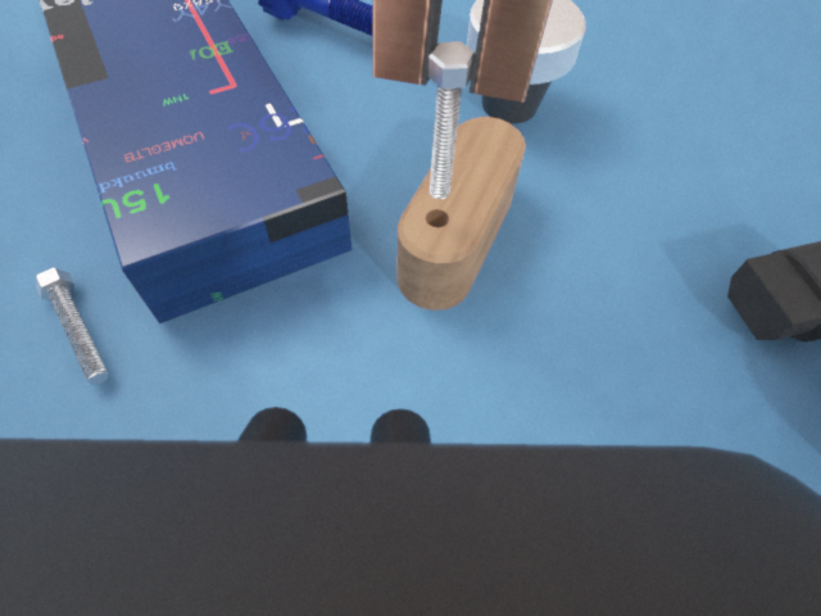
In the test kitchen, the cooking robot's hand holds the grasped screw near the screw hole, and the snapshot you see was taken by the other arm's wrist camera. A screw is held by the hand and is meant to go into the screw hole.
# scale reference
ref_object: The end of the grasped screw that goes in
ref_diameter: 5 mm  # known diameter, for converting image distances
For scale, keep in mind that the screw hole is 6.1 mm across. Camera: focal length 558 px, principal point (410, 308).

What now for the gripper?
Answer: It's lined up and straight, so slide it straight in.
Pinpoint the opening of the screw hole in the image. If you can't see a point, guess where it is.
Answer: (437, 218)
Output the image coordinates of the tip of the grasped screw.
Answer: (439, 192)
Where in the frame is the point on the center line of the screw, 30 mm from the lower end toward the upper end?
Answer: (450, 83)
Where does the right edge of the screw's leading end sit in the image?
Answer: (449, 193)
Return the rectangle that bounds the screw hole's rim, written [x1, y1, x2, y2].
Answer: [425, 209, 449, 227]
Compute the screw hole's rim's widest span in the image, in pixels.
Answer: 24 px
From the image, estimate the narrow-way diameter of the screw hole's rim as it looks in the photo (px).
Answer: 18 px
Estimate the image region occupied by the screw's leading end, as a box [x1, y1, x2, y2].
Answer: [429, 185, 449, 199]
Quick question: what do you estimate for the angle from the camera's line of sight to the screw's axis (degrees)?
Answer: 44°
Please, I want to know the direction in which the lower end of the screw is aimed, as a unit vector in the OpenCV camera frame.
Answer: [-0.02, 0.53, 0.85]
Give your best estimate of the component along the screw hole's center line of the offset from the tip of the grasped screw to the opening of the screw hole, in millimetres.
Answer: 9.9 mm
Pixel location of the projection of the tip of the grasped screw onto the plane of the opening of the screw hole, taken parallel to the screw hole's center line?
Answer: (436, 219)
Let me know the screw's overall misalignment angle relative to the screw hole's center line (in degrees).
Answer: 0°
